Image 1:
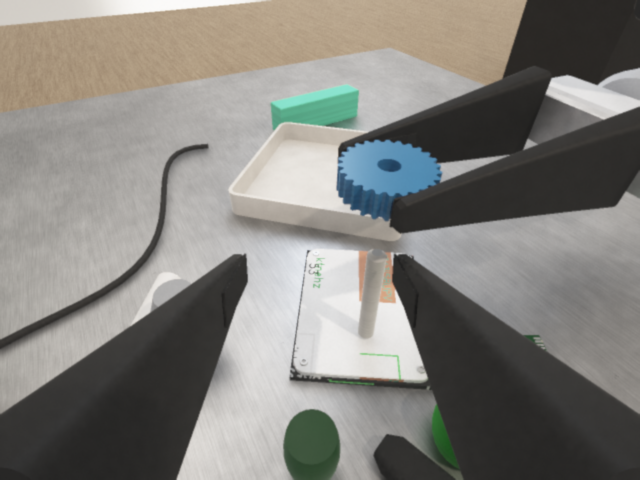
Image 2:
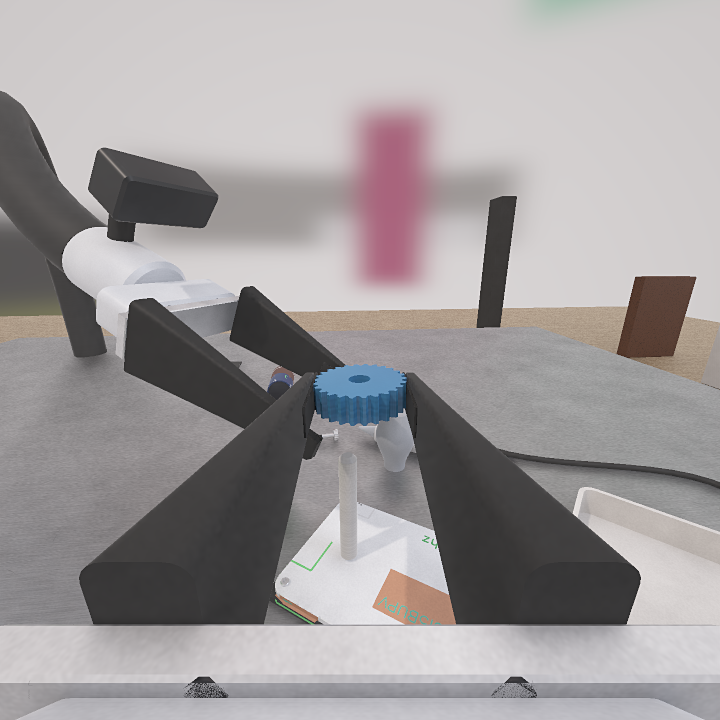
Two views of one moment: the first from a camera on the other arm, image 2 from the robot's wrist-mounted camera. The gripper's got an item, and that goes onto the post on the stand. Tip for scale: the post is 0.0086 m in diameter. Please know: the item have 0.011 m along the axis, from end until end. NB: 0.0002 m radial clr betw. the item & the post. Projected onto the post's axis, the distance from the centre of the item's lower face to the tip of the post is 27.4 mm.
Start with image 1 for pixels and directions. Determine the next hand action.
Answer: Move the item 6.9 mm toward the viewer. Then slide it straight on.
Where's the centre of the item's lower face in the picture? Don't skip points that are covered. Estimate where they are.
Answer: (385, 189)
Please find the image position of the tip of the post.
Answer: (377, 252)
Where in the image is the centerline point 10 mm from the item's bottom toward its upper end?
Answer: (388, 167)
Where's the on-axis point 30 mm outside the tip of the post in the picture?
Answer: (385, 194)
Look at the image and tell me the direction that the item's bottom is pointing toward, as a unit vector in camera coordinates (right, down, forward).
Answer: [-0.02, 0.73, 0.69]
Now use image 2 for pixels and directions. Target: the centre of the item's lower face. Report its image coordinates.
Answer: (360, 403)
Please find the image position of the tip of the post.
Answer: (347, 454)
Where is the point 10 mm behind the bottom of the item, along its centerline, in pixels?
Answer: (359, 381)
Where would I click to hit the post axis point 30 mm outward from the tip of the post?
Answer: (346, 394)
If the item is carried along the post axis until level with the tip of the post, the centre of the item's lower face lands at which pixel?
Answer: (360, 459)
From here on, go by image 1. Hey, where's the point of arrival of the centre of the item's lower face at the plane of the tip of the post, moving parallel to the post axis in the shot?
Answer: (377, 241)
